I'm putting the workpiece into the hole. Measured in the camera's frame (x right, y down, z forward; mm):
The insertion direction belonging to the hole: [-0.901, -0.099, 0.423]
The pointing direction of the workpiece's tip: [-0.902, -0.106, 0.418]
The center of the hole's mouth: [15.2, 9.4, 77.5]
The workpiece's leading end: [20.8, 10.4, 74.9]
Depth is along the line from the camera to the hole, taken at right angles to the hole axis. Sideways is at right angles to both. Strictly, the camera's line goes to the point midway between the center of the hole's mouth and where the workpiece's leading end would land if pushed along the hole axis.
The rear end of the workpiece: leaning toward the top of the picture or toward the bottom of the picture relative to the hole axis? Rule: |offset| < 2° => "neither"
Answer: neither
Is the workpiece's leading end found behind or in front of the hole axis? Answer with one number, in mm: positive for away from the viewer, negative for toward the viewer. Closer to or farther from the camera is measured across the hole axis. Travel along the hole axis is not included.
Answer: +0.1
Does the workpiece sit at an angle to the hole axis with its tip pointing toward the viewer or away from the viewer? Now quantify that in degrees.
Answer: 0°
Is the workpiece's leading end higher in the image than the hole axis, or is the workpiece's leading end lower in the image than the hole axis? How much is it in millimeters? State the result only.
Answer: 0.4 mm lower
